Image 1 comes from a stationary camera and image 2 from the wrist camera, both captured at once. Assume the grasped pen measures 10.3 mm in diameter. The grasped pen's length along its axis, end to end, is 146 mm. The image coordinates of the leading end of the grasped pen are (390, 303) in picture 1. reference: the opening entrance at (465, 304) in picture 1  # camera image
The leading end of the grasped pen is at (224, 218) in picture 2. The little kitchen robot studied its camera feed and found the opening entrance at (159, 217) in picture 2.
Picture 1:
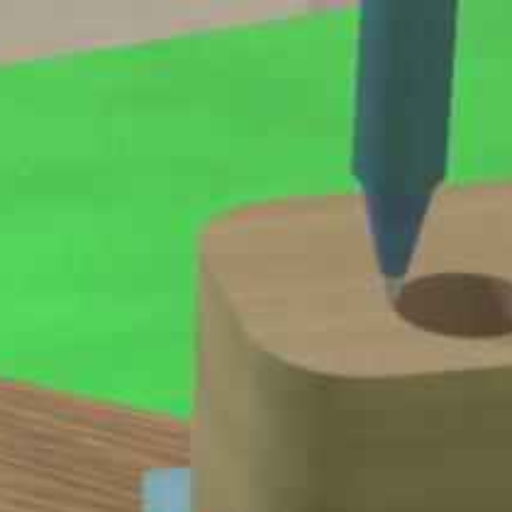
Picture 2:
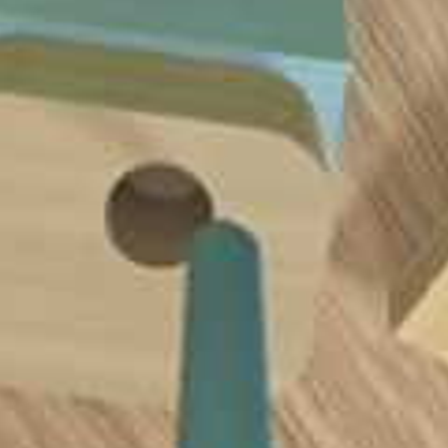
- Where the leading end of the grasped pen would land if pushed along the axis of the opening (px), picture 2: (224, 213)
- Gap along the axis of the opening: 2 mm
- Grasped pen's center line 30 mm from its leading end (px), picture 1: (406, 45)
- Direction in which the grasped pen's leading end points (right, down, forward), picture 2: [0.00, -0.54, 0.84]

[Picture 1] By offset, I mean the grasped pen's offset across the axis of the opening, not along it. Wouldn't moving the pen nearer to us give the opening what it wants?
No

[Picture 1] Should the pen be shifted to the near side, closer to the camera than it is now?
No
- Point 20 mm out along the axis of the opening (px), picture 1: (477, 137)
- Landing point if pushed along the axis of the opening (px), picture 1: (389, 319)
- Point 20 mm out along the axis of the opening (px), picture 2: (153, 267)
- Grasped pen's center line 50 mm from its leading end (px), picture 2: (224, 364)

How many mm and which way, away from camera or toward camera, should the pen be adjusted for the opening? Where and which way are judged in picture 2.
1 mm away from the camera.

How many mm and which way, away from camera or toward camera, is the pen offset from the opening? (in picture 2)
1 mm toward the camera.
